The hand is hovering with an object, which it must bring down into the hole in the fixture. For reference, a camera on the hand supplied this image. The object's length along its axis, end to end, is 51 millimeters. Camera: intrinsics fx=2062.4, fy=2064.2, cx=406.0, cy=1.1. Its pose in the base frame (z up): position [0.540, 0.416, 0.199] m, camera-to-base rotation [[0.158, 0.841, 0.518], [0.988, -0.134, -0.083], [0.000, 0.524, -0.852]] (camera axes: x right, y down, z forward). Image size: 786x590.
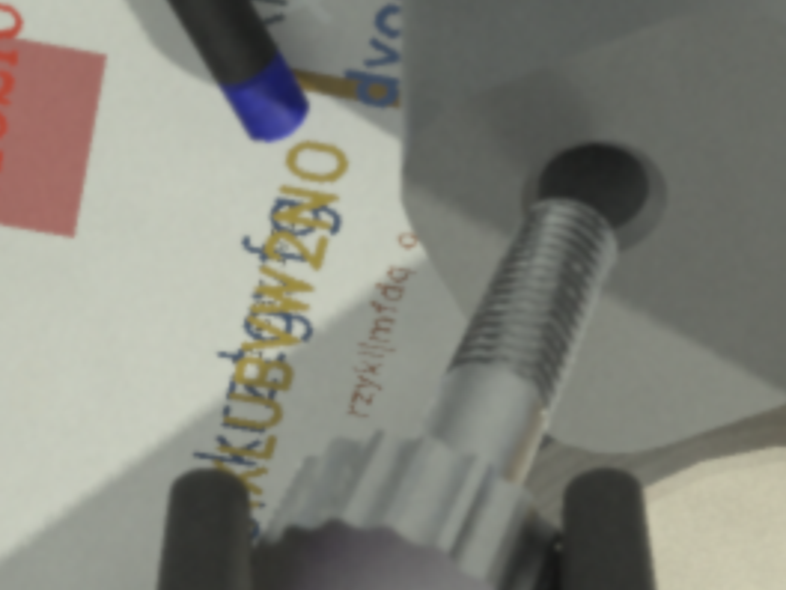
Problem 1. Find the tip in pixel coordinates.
(568,239)
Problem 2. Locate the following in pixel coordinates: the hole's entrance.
(594,199)
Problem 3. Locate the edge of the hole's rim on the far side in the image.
(599,243)
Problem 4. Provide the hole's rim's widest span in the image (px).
113 px
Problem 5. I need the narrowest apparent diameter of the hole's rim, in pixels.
90 px
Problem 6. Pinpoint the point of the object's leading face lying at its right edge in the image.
(617,244)
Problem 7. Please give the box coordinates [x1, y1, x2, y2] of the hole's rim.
[537, 153, 650, 243]
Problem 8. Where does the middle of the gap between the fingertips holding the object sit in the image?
(406,554)
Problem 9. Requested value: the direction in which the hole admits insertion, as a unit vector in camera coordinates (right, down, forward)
[0.00, -0.52, 0.85]
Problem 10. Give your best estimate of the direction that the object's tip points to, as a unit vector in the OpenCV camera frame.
[0.33, -0.49, 0.81]
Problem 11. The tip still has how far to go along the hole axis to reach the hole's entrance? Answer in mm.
7.9 mm
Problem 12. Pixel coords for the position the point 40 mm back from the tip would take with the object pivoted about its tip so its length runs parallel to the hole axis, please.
(603,559)
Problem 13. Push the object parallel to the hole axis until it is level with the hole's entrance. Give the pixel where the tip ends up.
(563,188)
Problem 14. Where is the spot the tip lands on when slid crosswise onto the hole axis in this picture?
(600,249)
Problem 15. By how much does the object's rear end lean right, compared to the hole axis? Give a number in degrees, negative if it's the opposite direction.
-19
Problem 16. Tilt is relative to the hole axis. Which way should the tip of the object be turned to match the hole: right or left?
Left
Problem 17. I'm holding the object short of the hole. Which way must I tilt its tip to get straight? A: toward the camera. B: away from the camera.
A
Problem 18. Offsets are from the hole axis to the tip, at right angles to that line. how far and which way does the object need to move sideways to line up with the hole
2.9 mm right
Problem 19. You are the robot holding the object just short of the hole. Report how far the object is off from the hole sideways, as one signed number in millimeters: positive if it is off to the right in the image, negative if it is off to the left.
-2.9 mm
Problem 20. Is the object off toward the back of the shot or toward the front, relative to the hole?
Toward the front
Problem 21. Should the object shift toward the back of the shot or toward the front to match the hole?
Toward the back
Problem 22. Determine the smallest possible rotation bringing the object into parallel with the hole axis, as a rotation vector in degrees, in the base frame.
[-19, 3, 0]
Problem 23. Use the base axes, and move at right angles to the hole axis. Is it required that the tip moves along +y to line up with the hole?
yes
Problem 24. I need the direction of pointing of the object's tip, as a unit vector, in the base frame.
[0.06, 0.33, -0.94]
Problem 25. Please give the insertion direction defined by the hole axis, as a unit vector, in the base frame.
[0.00, 0.00, -1.00]
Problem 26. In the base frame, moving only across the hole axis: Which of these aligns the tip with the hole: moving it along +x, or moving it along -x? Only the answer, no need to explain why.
+x
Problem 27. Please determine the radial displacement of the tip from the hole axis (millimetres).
3.3 mm
